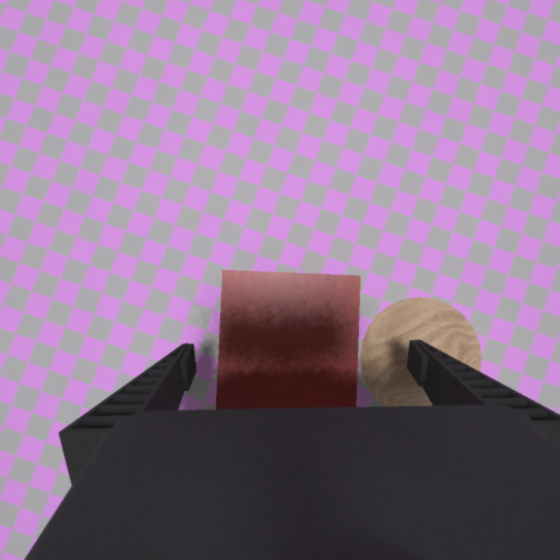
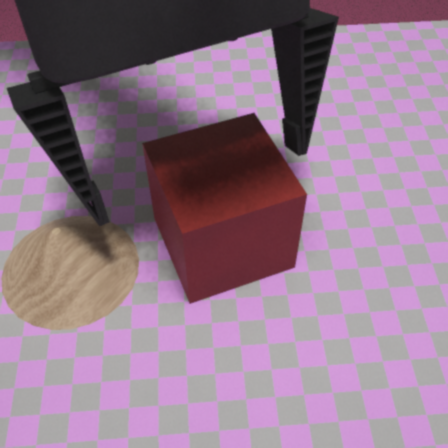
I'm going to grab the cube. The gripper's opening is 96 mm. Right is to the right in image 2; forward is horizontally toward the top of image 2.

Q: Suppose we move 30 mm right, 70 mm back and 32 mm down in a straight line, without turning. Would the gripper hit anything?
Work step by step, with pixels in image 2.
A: Path of the gripper's tip: [202, 182] to [268, 346]
Height above the table: 42 mm to 10 mm
Nothing is in the way.
Answer: No
